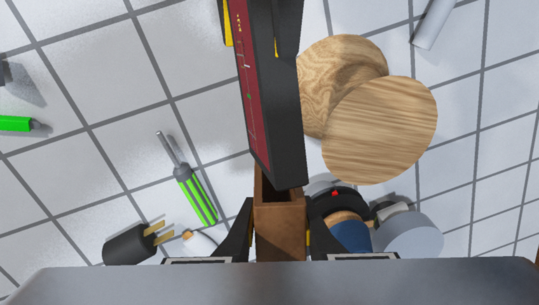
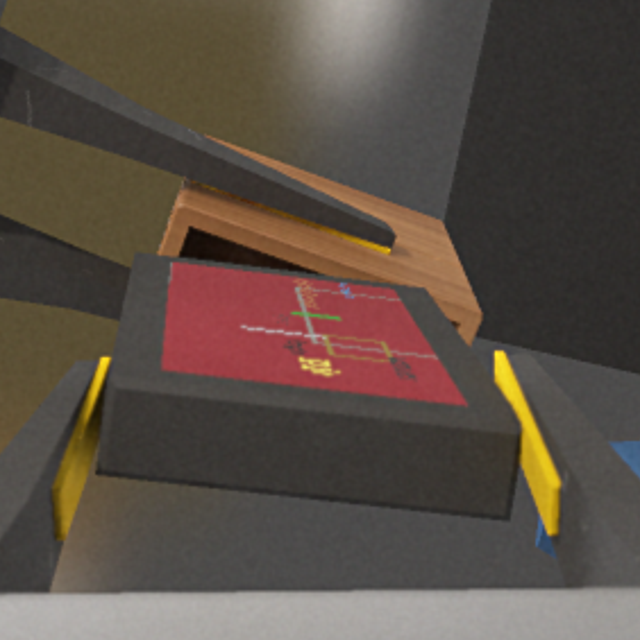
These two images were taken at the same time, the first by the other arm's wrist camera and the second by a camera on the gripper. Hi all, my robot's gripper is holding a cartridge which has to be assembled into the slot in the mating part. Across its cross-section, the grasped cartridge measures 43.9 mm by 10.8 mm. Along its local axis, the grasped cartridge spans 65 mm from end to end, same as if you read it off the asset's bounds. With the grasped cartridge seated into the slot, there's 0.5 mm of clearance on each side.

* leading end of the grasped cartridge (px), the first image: (275, 168)
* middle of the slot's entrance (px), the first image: (276, 175)
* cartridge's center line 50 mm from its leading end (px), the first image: (256, 26)
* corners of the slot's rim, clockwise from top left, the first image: (261, 155), (287, 154), (297, 201), (262, 202)
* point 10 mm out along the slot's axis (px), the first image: (276, 151)
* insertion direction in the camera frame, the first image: [0.03, 0.94, 0.34]
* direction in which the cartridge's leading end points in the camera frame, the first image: [0.13, 0.94, 0.31]
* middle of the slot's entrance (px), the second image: (312, 308)
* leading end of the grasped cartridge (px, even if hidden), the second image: (275, 303)
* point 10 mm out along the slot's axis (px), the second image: (313, 330)
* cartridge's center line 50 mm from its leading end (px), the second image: (301, 407)
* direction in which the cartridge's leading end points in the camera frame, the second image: [-0.05, -0.15, 0.99]
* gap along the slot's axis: 5.6 mm
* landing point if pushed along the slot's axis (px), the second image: (276, 292)
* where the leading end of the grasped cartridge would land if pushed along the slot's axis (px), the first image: (276, 182)
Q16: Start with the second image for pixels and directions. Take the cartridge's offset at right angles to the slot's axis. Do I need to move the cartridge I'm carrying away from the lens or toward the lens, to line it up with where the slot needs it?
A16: I need to move it away from the lens.
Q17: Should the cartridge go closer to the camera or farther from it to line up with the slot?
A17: Farther
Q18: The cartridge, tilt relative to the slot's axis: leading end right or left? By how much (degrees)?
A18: left, 4 deg
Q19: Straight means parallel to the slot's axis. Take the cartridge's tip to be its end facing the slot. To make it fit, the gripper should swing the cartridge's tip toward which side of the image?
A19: Right
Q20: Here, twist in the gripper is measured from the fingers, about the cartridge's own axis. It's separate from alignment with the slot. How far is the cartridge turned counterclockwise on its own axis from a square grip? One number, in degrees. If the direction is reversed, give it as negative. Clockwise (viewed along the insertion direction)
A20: -9
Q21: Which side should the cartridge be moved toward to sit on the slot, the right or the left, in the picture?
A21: right
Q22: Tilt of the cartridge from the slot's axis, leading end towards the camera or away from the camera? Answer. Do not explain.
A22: away
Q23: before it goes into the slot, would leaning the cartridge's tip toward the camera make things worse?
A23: no
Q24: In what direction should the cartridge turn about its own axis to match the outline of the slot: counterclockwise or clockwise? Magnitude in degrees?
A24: clockwise, 12 deg
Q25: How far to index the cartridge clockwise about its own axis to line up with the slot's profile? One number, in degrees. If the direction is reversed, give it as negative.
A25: 12
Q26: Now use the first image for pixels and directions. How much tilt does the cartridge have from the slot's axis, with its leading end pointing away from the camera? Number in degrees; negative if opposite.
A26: -2
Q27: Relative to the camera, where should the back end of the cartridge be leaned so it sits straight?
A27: Toward the camera
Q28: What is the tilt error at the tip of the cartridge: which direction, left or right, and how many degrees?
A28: Right, 6°
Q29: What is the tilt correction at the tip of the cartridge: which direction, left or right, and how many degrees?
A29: Left, 6°
